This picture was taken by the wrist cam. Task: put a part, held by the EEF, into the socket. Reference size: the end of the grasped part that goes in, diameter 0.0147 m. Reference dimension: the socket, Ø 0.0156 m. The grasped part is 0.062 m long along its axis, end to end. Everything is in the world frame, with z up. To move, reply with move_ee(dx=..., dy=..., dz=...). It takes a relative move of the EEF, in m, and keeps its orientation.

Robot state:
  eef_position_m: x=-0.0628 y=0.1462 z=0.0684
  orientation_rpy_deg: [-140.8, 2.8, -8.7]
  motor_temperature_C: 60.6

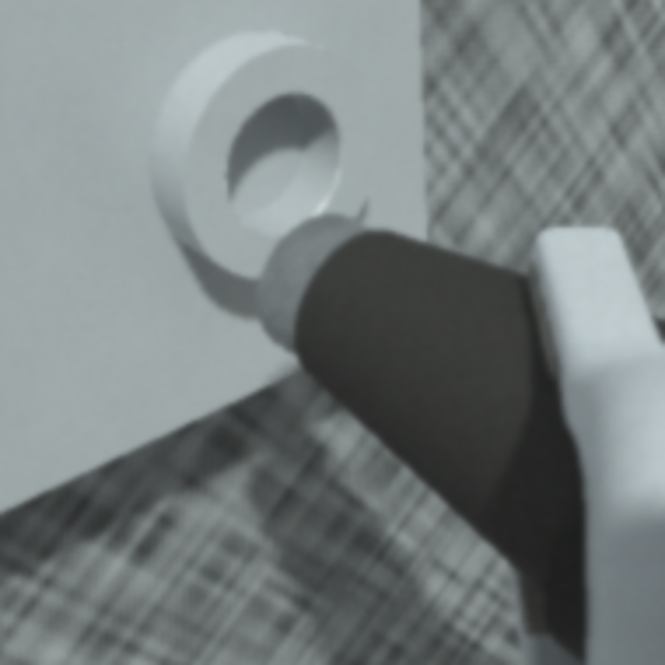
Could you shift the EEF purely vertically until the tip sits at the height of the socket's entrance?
move_ee(dx=0.0000, dy=0.0000, dz=-0.0156)
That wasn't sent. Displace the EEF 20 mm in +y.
move_ee(dx=0.0000, dy=0.0200, dz=0.0000)
